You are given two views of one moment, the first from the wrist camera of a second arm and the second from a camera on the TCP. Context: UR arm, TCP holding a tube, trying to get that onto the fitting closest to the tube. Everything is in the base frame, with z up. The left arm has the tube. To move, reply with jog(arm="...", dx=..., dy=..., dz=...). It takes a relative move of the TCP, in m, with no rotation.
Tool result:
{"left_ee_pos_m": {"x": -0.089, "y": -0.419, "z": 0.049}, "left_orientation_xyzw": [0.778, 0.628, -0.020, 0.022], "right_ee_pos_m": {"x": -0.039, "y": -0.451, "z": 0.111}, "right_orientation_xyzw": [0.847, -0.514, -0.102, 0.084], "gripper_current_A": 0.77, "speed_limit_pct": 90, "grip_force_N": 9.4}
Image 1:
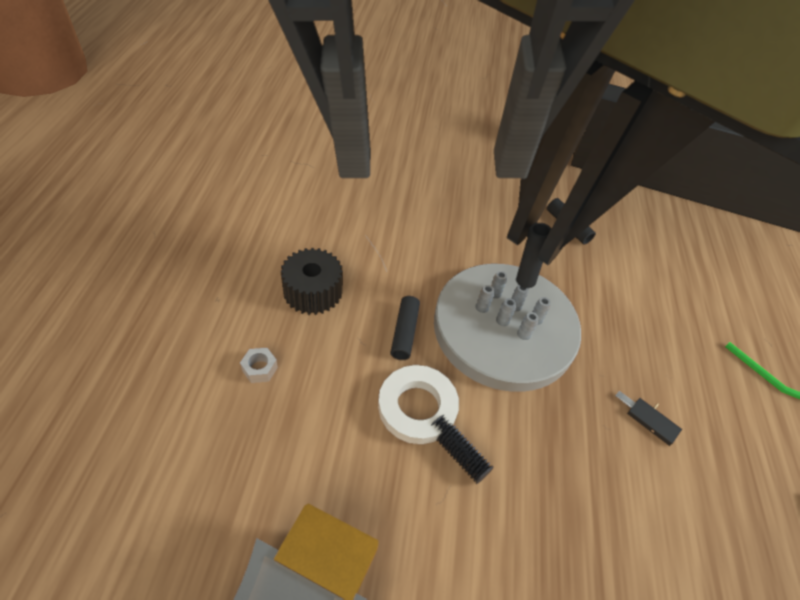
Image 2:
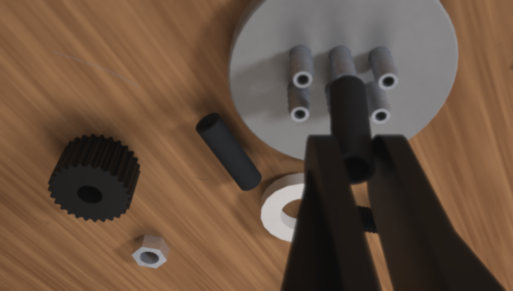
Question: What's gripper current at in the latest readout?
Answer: 0.77 A
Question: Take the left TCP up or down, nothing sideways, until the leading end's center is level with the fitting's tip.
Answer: jog(arm="left", dx=0.000, dy=0.000, dz=-0.005)
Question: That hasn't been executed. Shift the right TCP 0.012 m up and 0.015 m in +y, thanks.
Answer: jog(arm="right", dx=0.000, dy=0.015, dz=0.012)
